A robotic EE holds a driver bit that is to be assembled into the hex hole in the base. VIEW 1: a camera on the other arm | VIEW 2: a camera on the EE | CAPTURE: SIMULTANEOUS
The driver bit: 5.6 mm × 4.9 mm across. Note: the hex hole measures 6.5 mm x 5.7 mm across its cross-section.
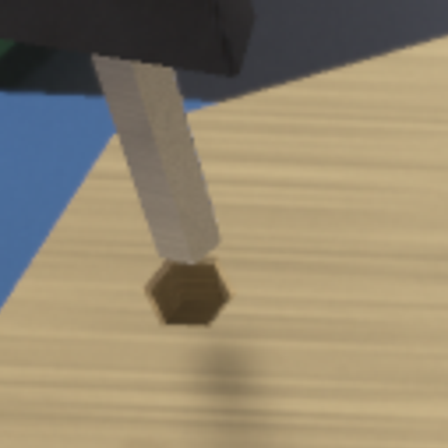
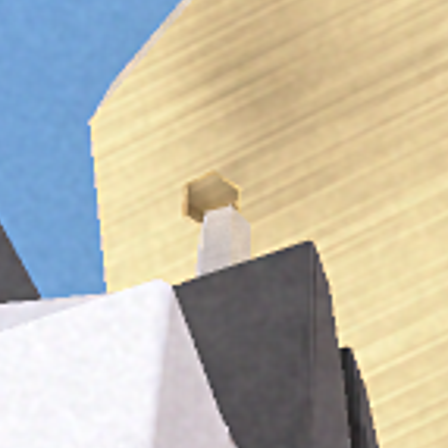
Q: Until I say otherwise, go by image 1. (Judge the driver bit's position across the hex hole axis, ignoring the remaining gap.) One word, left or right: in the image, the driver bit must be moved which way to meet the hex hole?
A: left

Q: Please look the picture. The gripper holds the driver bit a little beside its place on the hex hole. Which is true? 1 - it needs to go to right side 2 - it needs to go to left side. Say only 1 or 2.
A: 2

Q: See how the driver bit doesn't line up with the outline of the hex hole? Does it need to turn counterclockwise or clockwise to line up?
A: counterclockwise

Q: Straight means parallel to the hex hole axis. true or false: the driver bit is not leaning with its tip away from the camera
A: false

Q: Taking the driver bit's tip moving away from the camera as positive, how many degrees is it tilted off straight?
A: 3°

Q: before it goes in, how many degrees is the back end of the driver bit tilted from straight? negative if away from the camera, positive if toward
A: +3°

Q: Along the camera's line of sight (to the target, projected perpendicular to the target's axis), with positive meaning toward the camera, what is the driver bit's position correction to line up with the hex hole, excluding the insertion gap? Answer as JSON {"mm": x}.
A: {"mm": -1.5}

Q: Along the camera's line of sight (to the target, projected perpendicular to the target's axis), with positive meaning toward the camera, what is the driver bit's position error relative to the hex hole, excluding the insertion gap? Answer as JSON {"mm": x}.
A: {"mm": 1.5}

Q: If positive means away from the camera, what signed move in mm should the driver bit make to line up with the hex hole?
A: +1.5 mm
